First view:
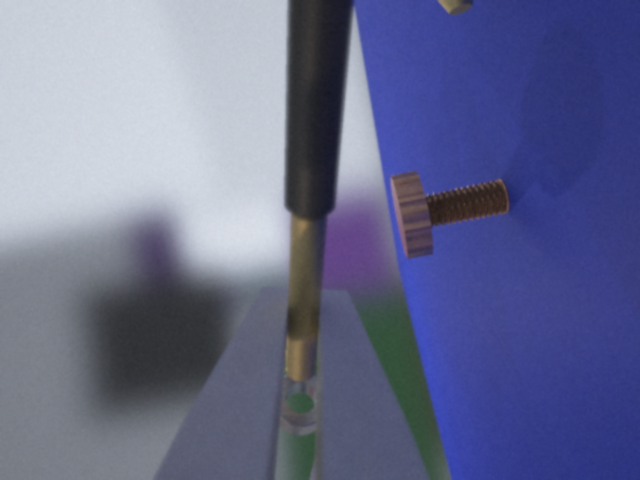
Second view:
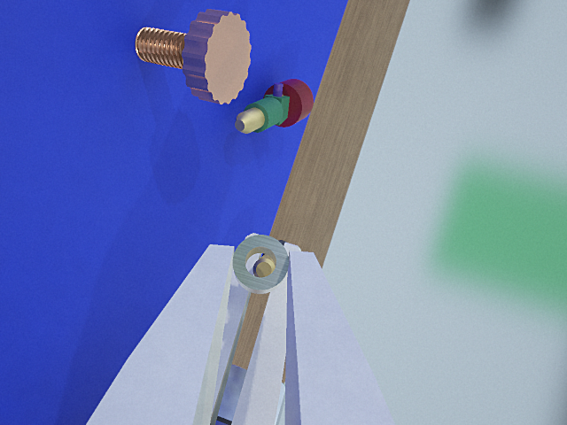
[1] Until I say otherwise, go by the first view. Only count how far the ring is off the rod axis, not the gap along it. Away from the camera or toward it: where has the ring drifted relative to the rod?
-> Away from it

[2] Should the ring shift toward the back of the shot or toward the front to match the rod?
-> Toward the front

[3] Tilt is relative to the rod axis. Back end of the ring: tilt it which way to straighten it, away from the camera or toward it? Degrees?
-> Toward the camera, 17.7°
